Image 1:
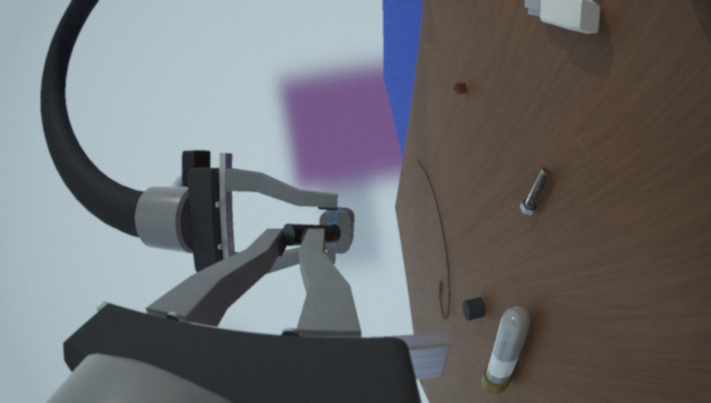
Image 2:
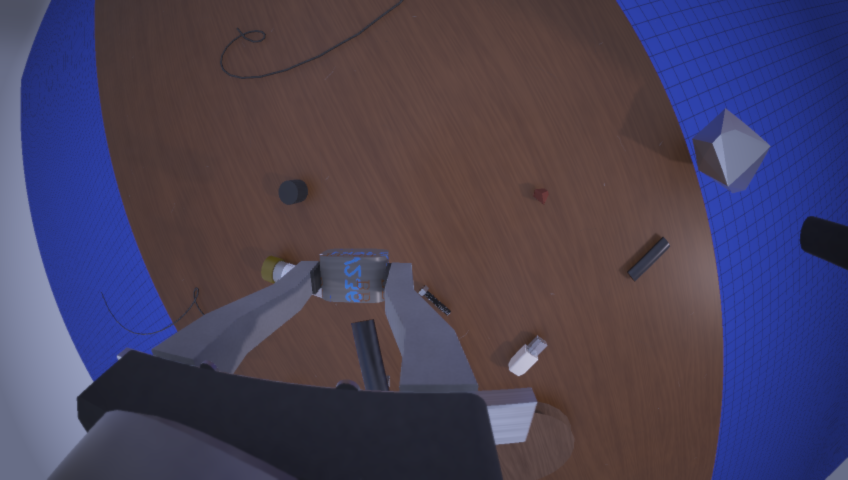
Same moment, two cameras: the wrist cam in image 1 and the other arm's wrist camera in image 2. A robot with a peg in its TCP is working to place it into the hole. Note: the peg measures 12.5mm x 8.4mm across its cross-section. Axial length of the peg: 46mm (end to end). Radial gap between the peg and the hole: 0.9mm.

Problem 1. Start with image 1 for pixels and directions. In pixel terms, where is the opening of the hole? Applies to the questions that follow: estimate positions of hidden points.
(334, 233)

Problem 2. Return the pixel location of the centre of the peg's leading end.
(329, 234)

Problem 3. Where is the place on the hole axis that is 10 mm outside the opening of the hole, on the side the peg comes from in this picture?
(331, 237)

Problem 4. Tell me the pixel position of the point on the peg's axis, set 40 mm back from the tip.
(294, 234)

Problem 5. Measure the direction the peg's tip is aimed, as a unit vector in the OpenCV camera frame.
[0.39, 0.09, 0.92]

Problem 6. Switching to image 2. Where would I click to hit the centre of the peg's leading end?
(362, 321)

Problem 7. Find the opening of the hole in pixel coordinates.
(355, 295)

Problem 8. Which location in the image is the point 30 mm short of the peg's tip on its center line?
(375, 379)

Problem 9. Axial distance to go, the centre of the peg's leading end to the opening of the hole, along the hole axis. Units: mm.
13.2 mm

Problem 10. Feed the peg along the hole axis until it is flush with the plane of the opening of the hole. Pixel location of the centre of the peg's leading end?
(361, 295)

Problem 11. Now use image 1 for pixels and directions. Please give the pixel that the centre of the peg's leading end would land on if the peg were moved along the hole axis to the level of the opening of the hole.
(333, 229)

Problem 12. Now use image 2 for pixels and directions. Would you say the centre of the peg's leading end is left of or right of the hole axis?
Right

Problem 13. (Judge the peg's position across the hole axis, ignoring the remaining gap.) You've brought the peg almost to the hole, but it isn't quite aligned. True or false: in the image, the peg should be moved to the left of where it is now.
True

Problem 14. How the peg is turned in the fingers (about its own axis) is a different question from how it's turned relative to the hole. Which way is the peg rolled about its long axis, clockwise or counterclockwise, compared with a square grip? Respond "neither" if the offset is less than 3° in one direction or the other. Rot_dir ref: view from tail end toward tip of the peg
Counterclockwise

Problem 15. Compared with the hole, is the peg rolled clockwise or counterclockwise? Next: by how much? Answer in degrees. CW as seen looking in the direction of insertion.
Counterclockwise, 16°

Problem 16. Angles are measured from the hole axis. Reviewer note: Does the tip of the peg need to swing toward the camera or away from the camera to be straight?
The tip needs to swing 20° toward the camera.

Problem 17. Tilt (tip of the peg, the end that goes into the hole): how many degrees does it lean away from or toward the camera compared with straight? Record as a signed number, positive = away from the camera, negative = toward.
20°

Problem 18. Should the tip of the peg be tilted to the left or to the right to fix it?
The tip should be tilted to the right.

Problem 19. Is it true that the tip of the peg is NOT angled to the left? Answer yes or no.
no

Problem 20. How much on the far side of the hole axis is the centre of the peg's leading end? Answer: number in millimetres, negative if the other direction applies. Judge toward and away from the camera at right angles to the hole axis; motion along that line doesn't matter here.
-1.4

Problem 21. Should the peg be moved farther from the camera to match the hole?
Yes

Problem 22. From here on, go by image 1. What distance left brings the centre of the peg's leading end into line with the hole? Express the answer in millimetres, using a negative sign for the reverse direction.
-0.7

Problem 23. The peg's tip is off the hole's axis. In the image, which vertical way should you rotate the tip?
Up

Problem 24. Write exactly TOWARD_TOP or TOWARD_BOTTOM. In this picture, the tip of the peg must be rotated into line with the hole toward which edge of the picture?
TOWARD_TOP
